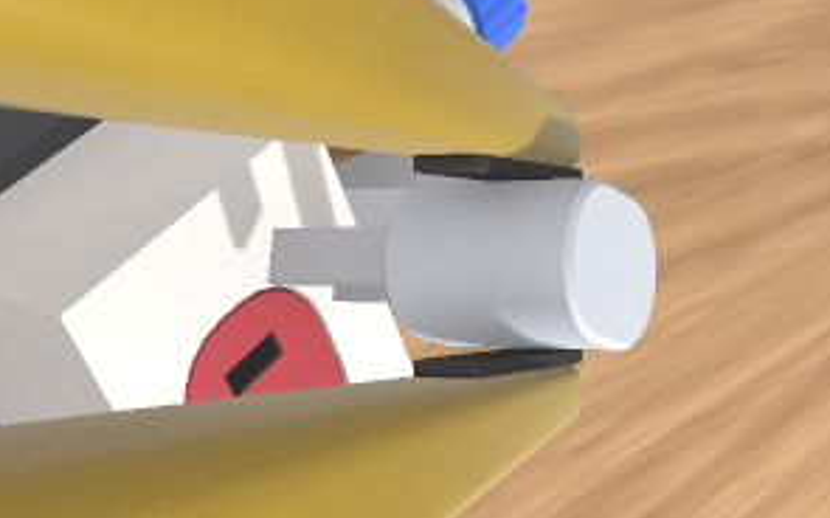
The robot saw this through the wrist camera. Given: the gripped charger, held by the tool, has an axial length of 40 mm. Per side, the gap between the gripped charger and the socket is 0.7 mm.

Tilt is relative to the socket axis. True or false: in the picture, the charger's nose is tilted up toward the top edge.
False
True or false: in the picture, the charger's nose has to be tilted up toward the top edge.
True
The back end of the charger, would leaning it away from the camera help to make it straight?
No
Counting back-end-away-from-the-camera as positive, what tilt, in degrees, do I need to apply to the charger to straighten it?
-6 degrees
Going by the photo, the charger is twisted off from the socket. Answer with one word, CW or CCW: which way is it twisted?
CCW
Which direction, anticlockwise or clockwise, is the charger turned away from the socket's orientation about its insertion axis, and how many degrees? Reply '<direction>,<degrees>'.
anticlockwise,43
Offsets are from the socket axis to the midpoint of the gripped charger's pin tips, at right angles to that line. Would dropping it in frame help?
Yes
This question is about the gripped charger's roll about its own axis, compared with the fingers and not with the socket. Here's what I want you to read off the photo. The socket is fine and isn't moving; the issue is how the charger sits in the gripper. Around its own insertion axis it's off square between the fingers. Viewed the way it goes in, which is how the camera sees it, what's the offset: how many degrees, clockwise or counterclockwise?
10 degrees clockwise
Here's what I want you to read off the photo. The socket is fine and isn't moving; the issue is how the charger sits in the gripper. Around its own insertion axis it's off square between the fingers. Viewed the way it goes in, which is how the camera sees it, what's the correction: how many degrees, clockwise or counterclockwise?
10 degrees counterclockwise
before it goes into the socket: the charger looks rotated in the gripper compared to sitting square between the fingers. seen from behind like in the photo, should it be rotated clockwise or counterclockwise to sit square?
counterclockwise
